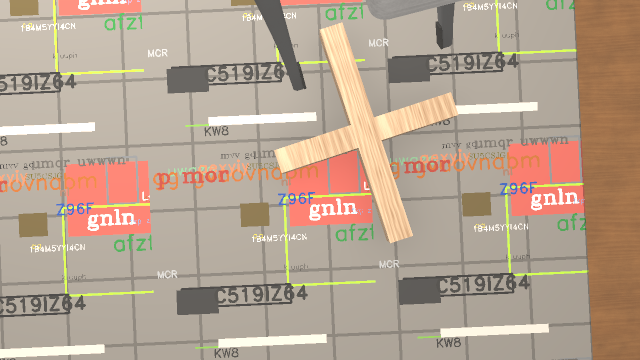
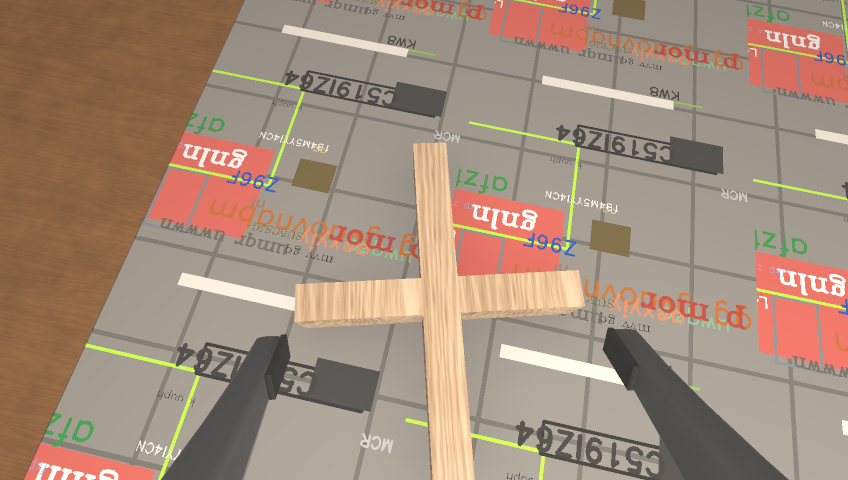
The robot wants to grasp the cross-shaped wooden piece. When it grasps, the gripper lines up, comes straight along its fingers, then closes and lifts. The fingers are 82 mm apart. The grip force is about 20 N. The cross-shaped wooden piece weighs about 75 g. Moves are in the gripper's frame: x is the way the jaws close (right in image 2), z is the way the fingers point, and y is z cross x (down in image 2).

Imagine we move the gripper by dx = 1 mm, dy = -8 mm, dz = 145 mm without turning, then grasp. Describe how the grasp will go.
It's held firmly, and lifts cleanly.
